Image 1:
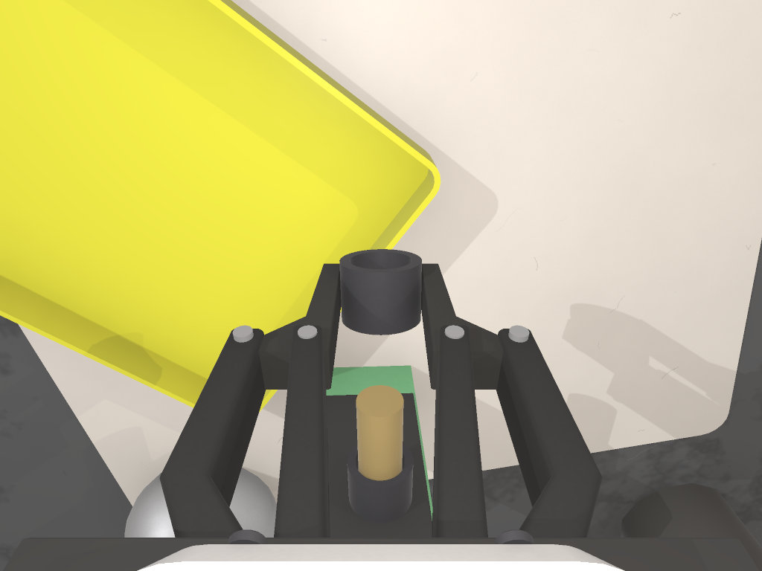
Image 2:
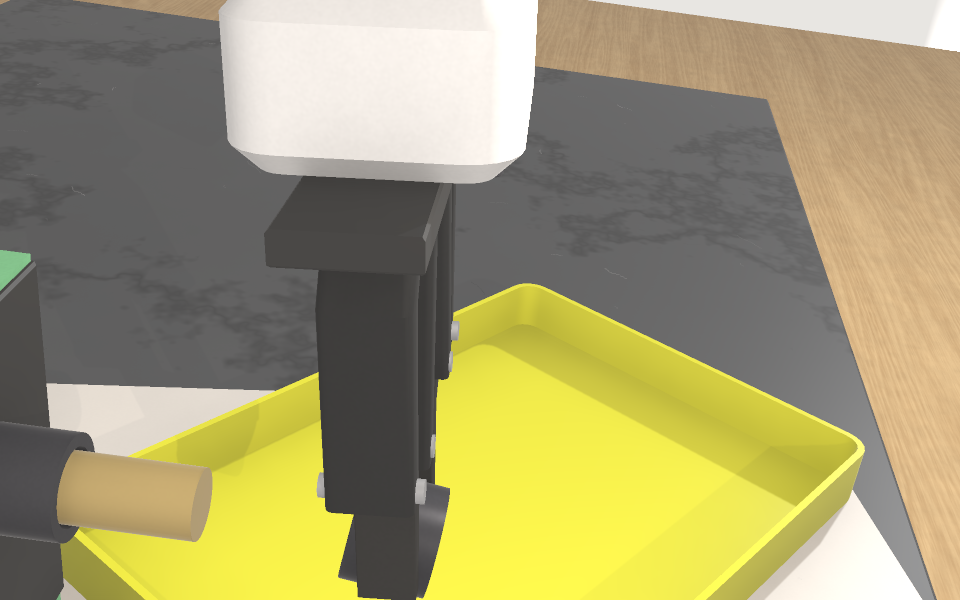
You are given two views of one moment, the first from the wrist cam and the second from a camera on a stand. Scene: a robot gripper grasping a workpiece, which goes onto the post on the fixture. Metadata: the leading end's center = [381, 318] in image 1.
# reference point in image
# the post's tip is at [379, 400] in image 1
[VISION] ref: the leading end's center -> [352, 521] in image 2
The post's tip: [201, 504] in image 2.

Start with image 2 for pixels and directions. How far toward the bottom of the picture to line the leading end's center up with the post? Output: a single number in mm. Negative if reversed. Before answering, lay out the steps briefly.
Leading end at [352, 521], post at [201, 504]
Gap along the axis ≈ 33.3 mm
Pushed straight on, it lands at [201, 501]
Its miss has a component of 2.7 px toward the top of the picture
Scale that way ≈ 4.69 px/mm
Offset = 2.7 / 4.69 = 0.6 mm
So: 0.6

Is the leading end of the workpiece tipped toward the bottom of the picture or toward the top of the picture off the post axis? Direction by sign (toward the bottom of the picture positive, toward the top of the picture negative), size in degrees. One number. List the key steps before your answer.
Leading end at [352, 521]
10 mm back along its center line: [397, 532]
If it were straight, that would be at [397, 527]
The difference has a component of 5.2 px toward the bottom of the picture
At about 4.7 px/mm, that's 5.2 / 4.7 = 1.1 mm
Its rear end leans asin(1.1 / 10) = 6° that way, so its leading end points toward the top of the picture
So: -6

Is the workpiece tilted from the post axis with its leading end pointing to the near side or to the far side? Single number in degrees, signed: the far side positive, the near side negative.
-5

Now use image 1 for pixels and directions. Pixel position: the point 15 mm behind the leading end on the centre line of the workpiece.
[380, 272]

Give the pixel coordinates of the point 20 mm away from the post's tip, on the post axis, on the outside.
[379, 352]

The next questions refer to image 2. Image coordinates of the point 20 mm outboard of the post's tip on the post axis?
[292, 516]

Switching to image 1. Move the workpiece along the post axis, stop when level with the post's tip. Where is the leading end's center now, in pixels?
[381, 402]
